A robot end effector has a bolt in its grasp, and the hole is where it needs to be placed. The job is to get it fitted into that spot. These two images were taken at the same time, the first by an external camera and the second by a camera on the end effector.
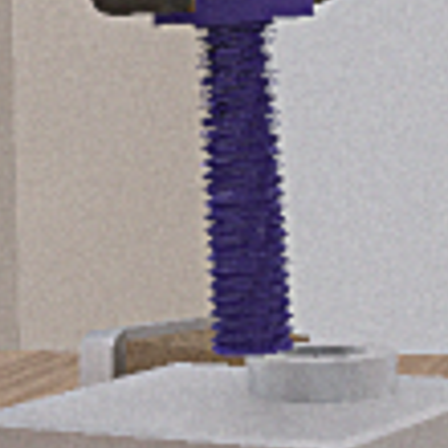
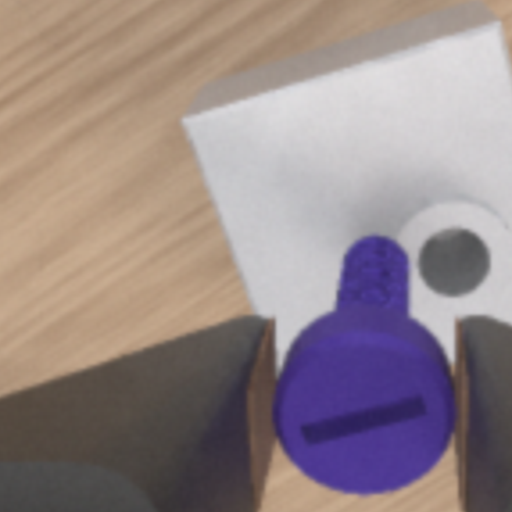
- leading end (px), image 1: (253, 349)
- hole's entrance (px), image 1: (321, 351)
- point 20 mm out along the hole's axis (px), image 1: (317, 212)
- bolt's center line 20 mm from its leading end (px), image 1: (244, 207)
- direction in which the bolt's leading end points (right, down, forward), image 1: [0.06, 1.00, -0.01]
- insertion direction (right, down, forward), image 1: [0.03, 1.00, -0.04]
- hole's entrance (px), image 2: (454, 262)
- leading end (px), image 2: (376, 266)
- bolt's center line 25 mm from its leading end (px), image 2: (371, 322)
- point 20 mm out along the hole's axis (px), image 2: (465, 305)
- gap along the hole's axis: 2 mm
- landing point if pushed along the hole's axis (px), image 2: (376, 263)
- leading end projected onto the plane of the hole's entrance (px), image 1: (253, 361)
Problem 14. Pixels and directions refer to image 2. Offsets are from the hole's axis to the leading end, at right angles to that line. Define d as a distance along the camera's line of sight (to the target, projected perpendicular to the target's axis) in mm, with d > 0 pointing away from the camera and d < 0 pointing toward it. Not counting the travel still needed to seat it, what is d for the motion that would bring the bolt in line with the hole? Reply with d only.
2
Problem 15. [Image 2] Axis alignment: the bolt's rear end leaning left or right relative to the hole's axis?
left
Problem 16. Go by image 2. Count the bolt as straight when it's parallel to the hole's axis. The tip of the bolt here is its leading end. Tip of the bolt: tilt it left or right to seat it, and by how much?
Left by 3°
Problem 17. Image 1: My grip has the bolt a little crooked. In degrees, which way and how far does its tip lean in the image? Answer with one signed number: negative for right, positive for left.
-2°
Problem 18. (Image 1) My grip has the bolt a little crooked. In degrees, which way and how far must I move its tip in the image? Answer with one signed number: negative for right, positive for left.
2°
